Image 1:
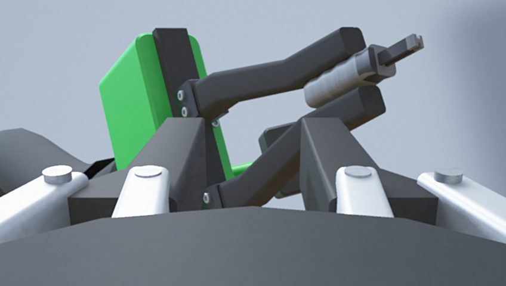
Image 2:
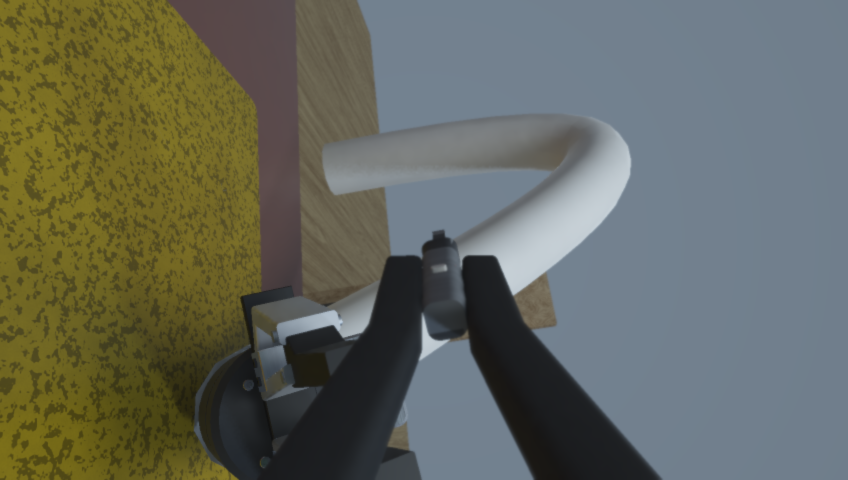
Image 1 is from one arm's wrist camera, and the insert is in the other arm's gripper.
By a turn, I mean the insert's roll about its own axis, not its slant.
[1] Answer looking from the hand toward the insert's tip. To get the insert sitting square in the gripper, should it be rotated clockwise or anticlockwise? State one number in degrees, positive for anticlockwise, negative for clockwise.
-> -12

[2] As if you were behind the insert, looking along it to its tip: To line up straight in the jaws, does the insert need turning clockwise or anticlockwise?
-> Clockwise
